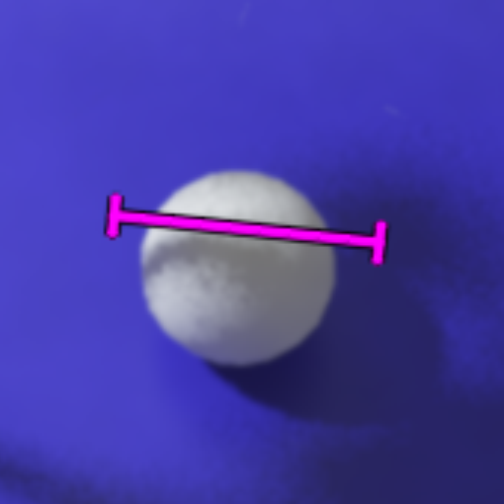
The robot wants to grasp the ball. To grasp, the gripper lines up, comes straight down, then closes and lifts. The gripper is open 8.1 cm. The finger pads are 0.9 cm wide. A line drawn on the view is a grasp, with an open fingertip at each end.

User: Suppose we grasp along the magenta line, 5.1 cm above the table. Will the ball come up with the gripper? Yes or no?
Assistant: No
